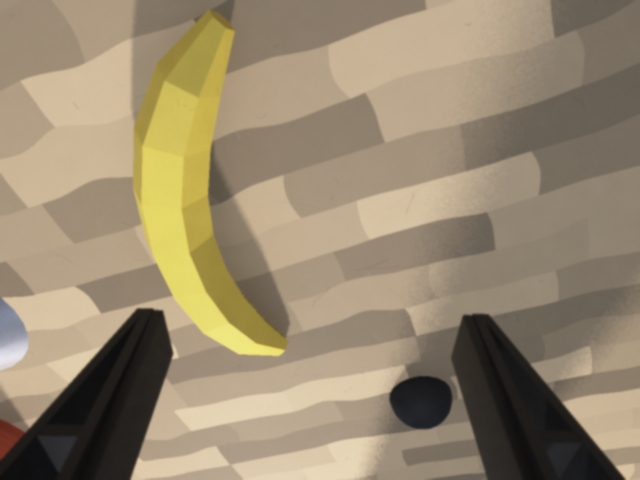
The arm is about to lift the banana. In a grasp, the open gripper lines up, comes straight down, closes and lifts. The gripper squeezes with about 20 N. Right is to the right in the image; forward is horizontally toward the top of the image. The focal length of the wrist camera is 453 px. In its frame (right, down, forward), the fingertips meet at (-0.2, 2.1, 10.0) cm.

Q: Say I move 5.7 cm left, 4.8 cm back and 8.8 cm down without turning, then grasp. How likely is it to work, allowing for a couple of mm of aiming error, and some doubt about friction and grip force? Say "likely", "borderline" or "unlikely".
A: borderline

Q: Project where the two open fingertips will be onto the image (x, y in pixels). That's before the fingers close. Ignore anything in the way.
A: (114, 261) and (258, 263)

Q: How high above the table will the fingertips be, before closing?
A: 1.2 cm

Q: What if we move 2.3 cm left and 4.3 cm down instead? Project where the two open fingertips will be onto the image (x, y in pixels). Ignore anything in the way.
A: (133, 224) and (345, 228)

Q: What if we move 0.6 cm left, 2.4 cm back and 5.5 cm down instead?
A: (208, 264) and (389, 267)

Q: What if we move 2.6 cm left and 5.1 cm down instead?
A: (130, 210) and (333, 214)
